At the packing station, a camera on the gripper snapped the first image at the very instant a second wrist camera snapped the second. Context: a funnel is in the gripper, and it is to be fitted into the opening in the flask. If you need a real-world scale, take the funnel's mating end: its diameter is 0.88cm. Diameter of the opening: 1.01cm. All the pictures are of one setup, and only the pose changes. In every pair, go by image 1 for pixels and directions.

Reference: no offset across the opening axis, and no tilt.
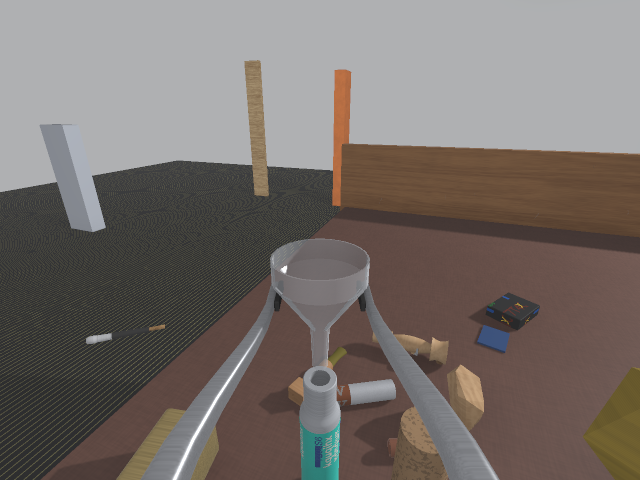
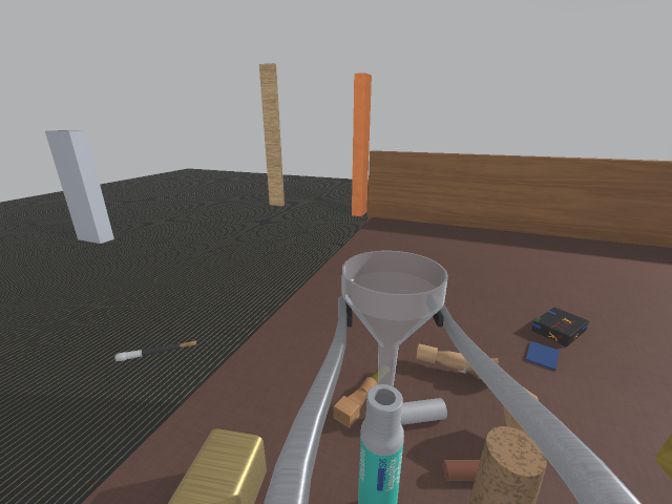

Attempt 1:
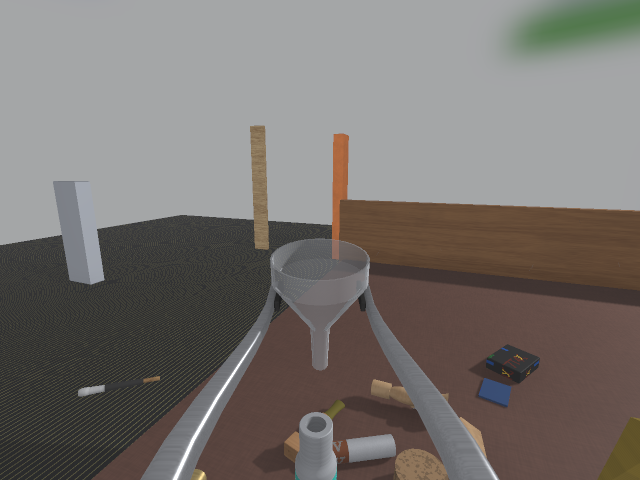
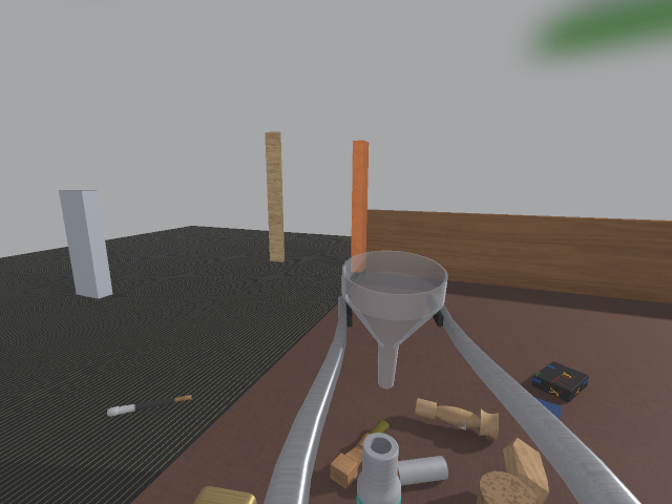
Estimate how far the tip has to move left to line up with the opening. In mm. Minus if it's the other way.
+1.8
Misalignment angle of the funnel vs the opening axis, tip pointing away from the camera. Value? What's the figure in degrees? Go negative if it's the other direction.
+9.6
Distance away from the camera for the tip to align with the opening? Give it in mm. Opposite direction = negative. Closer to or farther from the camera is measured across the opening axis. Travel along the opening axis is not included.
-3.3
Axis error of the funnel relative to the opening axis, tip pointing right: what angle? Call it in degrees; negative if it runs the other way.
+0.3

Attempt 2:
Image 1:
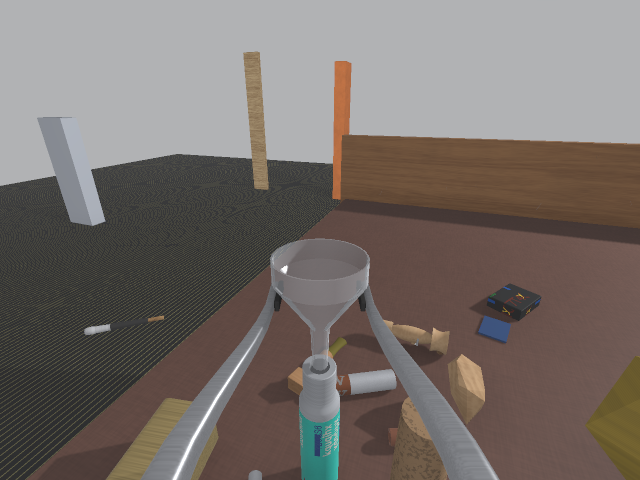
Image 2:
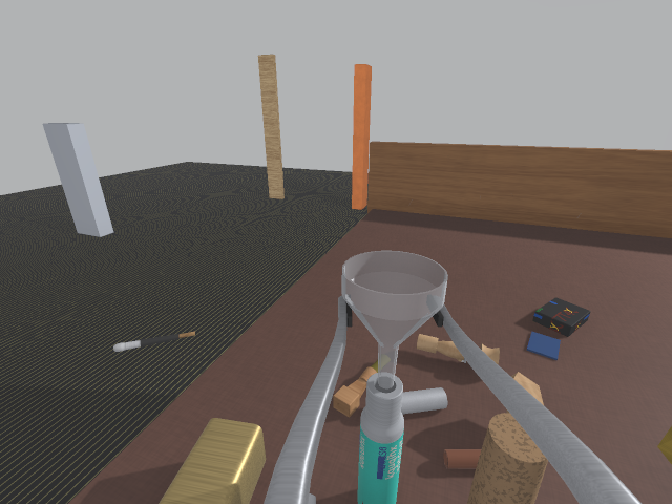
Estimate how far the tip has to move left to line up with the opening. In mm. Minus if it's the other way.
+0.3
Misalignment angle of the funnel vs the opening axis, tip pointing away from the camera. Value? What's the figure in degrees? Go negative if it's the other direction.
-1.1
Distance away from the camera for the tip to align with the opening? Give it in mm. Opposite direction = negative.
+0.2
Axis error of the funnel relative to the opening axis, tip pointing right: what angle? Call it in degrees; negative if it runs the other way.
-0.1

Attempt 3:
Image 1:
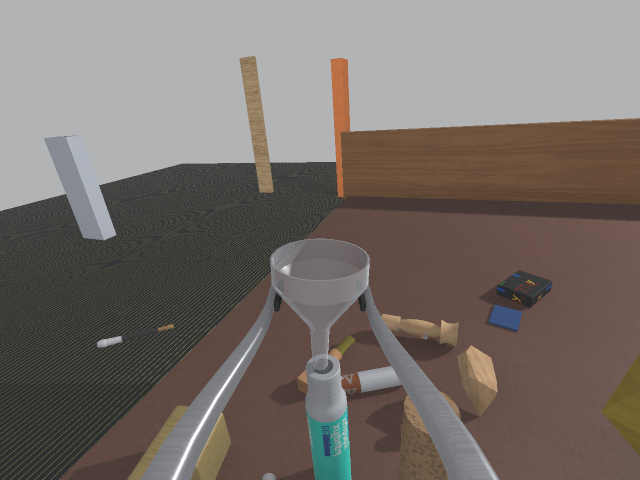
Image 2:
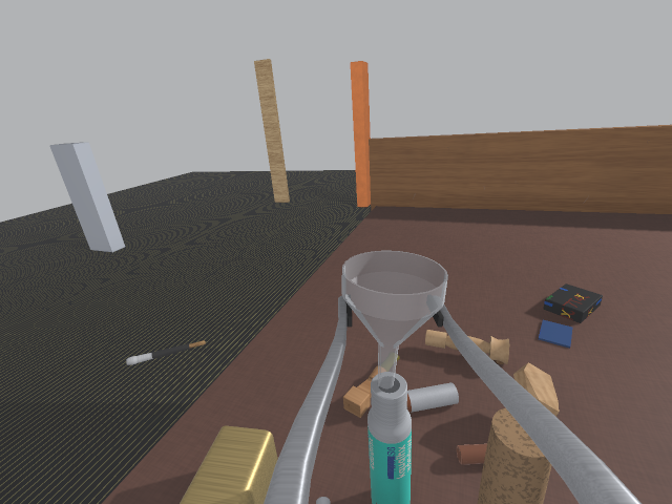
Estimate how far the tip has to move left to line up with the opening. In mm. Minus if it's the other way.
-1.3
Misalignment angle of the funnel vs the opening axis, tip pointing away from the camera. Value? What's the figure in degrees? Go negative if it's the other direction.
-0.9
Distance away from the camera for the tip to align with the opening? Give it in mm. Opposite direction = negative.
-0.5
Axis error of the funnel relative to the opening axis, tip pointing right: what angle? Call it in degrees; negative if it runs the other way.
-4.3

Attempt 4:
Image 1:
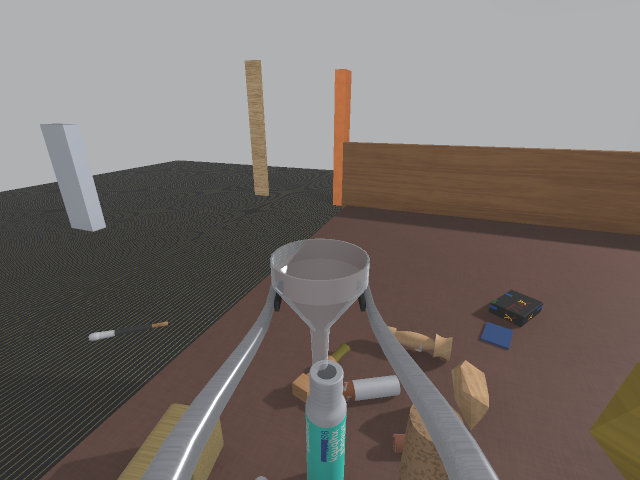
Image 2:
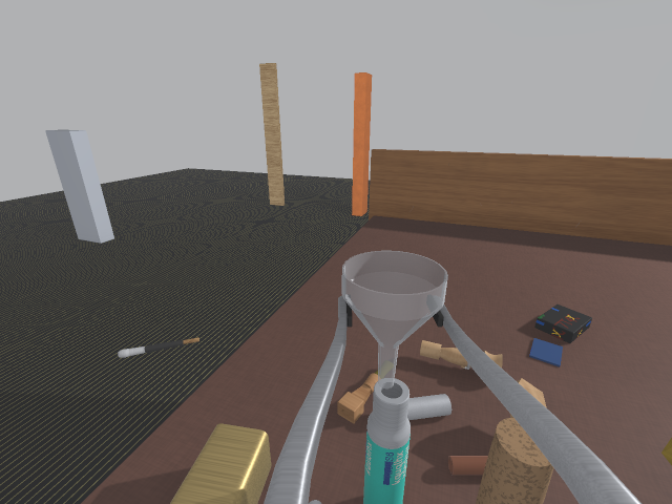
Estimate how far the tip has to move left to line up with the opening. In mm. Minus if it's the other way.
-3.1
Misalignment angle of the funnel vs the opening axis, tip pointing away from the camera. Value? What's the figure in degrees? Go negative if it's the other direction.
0.0
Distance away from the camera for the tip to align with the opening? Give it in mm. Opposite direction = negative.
+0.8
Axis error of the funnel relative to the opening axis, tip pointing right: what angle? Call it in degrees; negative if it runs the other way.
0.0

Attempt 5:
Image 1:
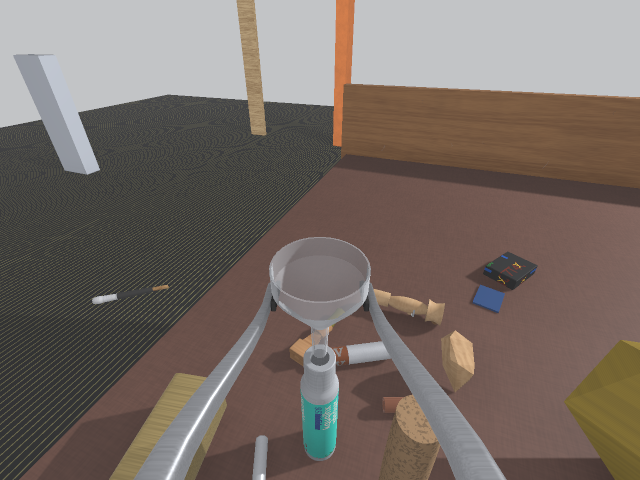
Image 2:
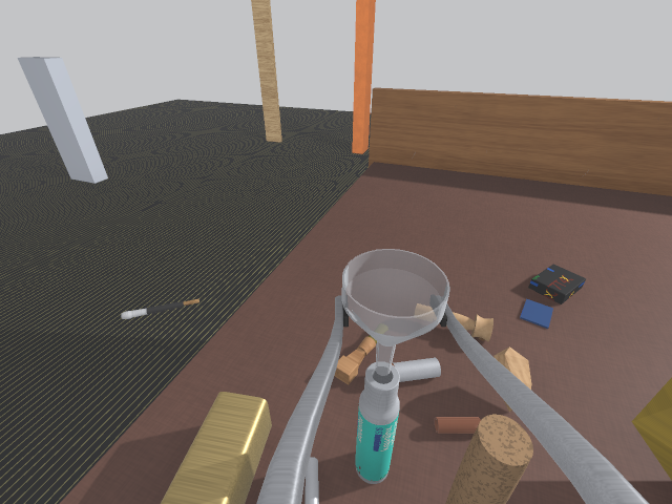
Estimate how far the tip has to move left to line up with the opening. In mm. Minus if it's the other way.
+0.1
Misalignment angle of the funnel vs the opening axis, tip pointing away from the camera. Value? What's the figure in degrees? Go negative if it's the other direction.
+2.8
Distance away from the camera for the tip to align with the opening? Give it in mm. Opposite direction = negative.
-1.3
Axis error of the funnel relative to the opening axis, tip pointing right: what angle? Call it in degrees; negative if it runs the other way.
-0.1
